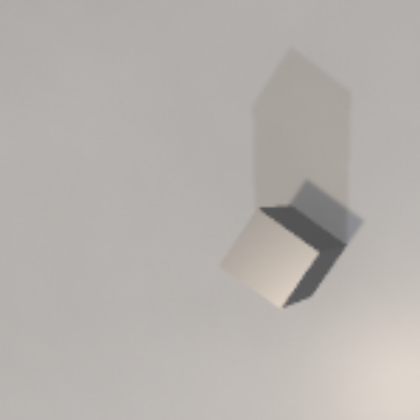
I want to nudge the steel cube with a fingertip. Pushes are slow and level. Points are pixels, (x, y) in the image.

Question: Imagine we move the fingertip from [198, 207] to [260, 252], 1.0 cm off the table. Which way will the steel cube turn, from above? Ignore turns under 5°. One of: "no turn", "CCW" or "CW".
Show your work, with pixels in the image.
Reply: In the image, it goes mostly right.
The center of mass is at [285, 255].
The push's line passes below the center of mass.
Pushing right, below the center of mass, turns it counterclockwise.
Answer: CCW
